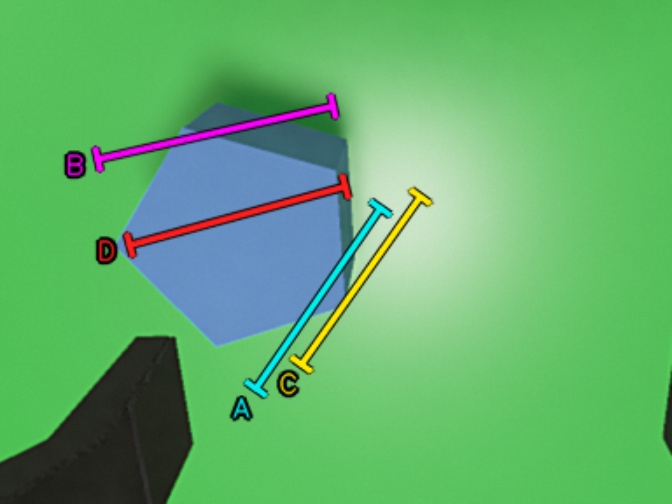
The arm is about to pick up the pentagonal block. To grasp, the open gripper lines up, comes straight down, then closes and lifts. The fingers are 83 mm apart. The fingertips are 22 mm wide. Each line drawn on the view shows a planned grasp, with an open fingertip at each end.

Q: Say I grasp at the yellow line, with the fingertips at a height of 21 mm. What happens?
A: It slips out as the fingers close.
